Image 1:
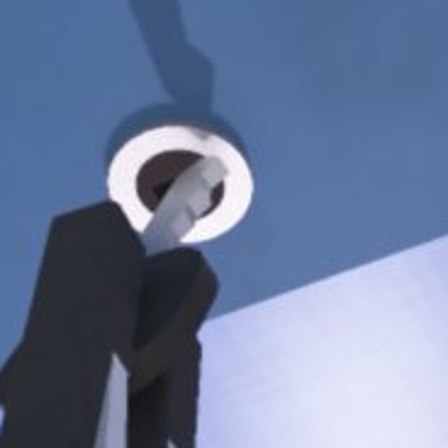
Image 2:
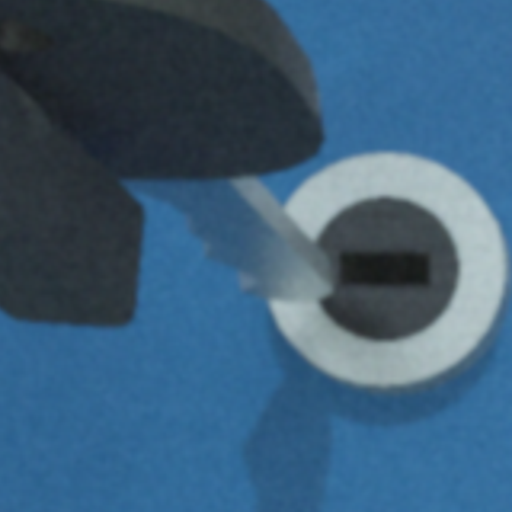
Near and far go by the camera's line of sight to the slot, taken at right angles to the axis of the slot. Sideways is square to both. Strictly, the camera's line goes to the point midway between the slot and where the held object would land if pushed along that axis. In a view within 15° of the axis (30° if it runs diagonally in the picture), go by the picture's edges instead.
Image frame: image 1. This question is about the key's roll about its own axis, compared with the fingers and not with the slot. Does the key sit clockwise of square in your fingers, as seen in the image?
No
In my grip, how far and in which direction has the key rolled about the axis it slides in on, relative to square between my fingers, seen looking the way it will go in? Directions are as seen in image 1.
11° counterclockwise
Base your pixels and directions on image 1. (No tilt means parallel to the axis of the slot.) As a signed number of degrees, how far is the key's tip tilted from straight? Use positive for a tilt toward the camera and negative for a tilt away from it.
-4°
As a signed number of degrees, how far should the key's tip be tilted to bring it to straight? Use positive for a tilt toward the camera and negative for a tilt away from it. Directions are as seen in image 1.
+4°
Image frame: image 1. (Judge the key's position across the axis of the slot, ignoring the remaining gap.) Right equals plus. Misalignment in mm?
4 mm
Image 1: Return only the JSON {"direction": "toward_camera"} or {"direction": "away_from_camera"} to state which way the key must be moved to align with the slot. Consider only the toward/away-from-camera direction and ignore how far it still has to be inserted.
{"direction": "away_from_camera"}
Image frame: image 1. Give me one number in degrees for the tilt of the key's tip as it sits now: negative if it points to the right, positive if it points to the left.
-15°
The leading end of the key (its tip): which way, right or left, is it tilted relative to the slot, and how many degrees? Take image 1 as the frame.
Right, 15°
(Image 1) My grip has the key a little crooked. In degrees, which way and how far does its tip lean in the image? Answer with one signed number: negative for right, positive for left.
-15°
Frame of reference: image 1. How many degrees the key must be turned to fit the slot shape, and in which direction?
5° clockwise
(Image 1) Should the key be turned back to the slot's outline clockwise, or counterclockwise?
clockwise
